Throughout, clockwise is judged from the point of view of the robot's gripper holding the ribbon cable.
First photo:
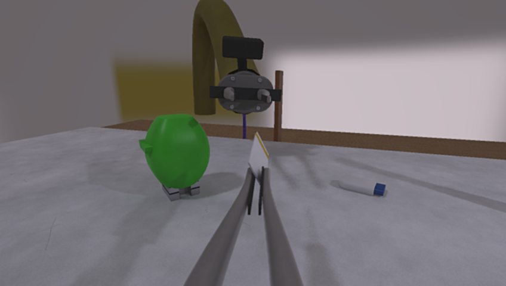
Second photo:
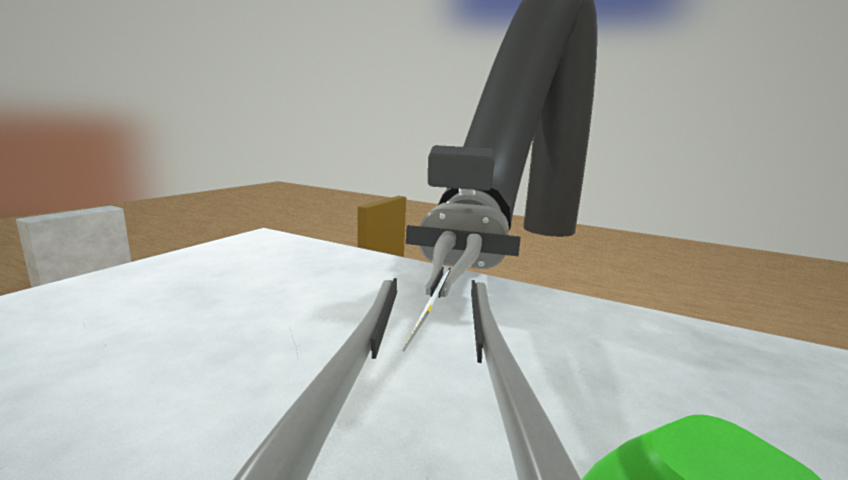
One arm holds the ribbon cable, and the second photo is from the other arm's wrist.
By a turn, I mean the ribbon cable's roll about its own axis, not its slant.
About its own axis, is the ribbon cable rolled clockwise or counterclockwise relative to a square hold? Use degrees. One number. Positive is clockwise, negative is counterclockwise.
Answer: -27
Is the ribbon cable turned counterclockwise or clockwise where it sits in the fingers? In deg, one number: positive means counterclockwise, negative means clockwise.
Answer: +27
